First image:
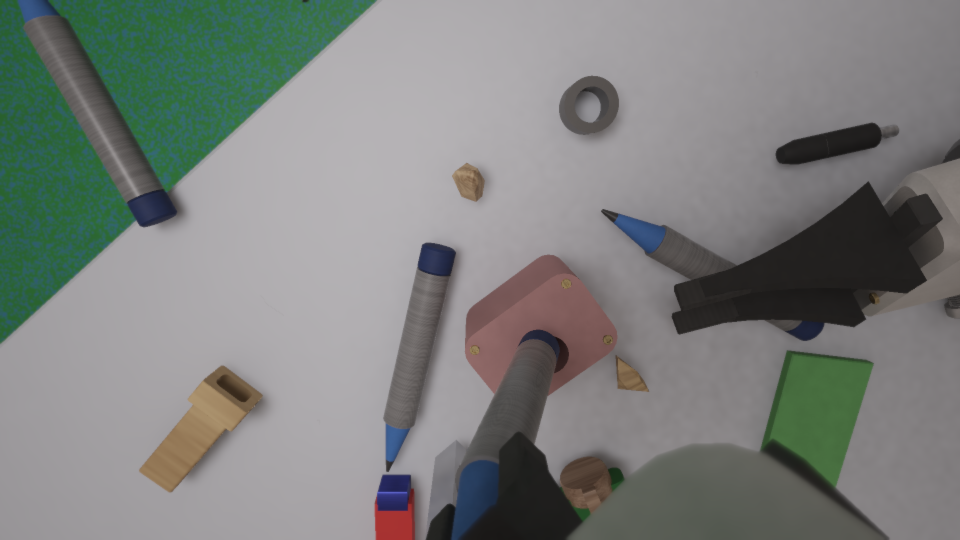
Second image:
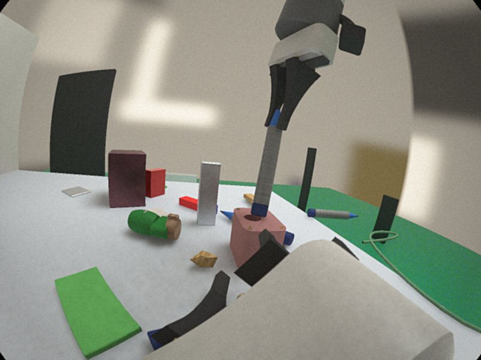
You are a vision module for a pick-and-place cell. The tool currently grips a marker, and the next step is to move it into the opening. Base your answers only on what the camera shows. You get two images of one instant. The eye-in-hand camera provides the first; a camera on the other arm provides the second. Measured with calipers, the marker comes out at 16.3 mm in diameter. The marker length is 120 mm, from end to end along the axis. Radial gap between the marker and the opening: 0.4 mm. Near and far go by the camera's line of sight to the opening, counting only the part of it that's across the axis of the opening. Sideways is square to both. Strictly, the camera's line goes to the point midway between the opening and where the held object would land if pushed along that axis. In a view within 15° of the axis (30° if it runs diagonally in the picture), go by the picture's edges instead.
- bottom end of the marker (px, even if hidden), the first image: (539, 347)
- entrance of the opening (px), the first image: (548, 355)
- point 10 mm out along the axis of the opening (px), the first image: (552, 364)
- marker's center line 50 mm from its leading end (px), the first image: (517, 406)
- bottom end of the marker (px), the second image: (258, 215)
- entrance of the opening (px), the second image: (252, 217)
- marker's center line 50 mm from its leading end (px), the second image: (268, 165)
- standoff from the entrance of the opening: 2.3 mm
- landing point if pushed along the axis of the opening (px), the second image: (257, 217)
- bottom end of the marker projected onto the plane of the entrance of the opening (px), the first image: (538, 345)

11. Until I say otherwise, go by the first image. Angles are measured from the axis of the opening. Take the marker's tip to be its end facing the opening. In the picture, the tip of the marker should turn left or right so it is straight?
left

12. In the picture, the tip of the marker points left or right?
right

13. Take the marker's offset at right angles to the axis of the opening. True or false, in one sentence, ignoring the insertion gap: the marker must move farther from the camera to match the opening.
True, it must move farther from the camera.

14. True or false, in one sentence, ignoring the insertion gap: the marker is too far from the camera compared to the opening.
False, it is not too far from the camera.

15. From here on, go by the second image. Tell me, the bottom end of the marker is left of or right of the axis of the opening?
right

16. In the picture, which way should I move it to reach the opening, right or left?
left
